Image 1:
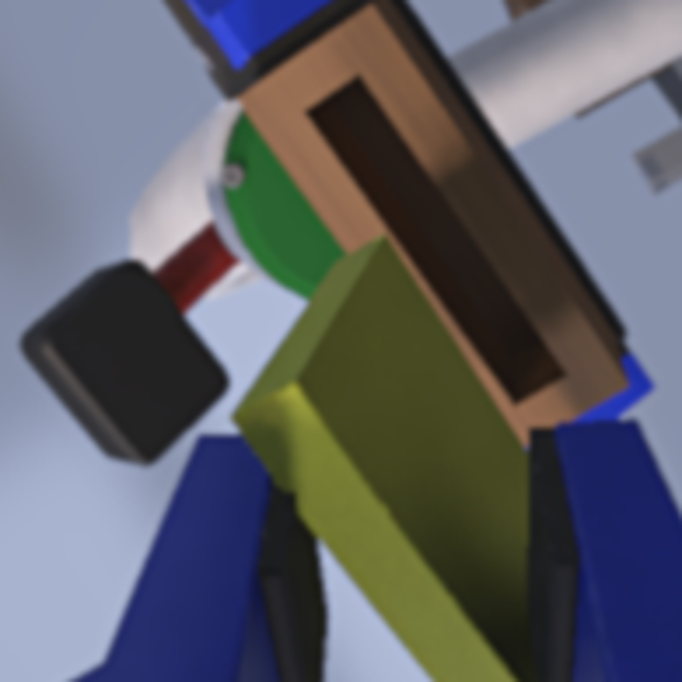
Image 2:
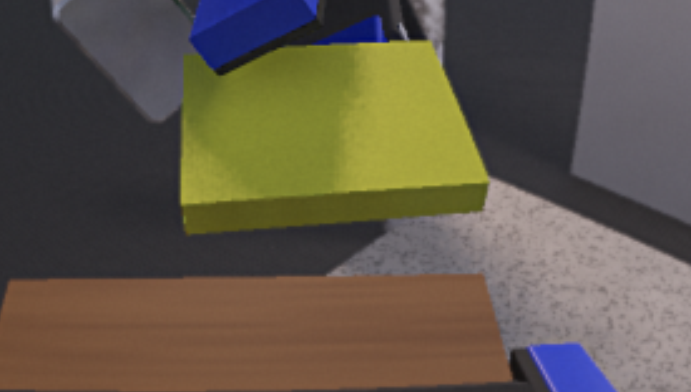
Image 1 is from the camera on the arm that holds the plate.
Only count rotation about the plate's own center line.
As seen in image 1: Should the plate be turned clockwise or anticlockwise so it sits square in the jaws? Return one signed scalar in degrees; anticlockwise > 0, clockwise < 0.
-30
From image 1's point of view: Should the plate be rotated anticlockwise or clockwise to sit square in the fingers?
Clockwise
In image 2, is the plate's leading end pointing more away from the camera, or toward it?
Toward
